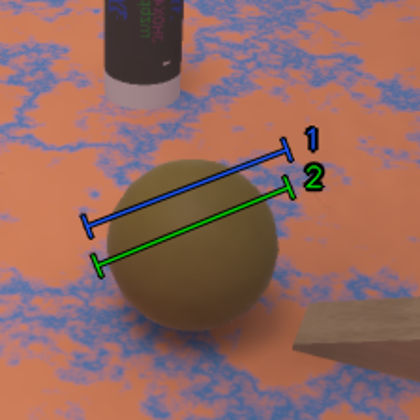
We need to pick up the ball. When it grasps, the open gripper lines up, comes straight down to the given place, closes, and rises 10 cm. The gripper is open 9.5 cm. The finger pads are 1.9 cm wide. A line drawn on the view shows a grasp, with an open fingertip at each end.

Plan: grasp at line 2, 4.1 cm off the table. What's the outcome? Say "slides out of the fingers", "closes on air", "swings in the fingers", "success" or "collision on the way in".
success
